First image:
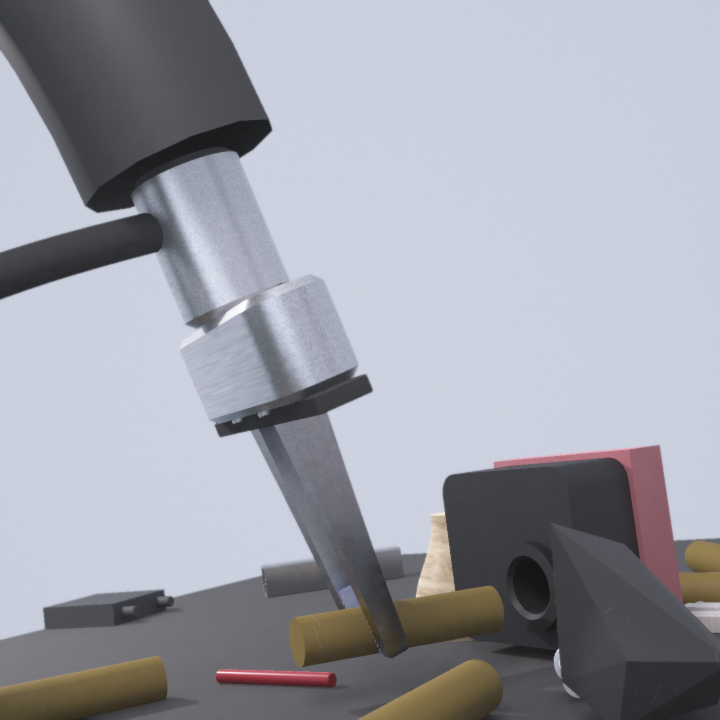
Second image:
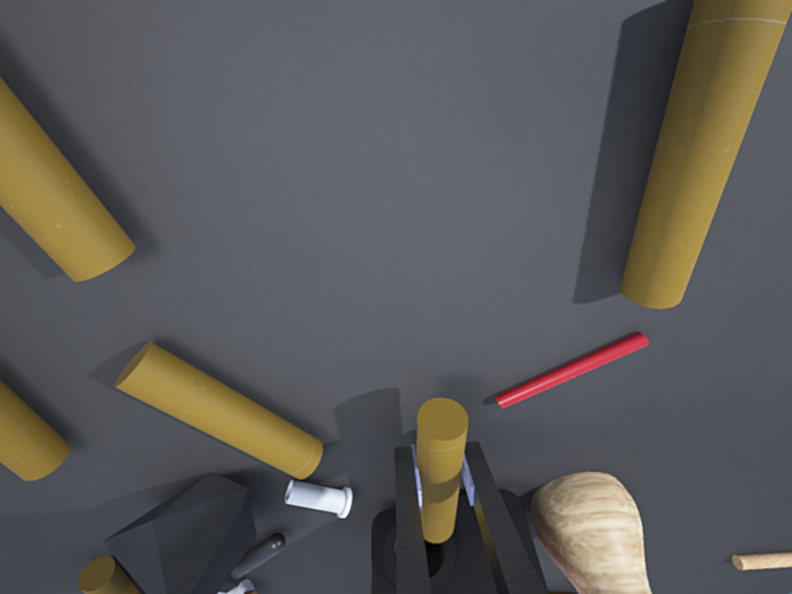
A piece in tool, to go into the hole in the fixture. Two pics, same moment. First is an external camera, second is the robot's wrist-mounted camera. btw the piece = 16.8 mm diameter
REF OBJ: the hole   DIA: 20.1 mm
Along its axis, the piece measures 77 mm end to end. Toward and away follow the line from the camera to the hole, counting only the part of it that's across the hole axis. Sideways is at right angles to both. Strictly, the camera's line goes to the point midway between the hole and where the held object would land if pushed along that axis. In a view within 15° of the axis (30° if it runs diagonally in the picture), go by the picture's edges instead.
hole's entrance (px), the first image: (527, 587)
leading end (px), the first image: (492, 608)
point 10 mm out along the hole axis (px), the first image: (506, 592)
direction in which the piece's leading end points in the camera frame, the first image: [0.93, -0.07, 0.36]
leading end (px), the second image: (435, 522)
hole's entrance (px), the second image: (419, 550)
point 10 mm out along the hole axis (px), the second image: (414, 541)
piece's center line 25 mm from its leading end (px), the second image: (437, 495)
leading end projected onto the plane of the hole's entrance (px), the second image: (438, 531)
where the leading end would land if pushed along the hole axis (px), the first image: (512, 604)
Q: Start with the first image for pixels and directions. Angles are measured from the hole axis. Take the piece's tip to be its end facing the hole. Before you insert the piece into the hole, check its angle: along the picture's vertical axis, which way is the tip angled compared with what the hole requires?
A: Down
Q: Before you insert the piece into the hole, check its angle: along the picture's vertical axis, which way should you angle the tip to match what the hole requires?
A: Up
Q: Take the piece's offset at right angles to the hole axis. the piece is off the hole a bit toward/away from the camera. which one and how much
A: away, 10.9 mm
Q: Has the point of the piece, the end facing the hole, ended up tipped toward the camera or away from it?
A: Toward the camera
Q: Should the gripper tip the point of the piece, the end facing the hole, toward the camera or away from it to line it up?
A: Away from it
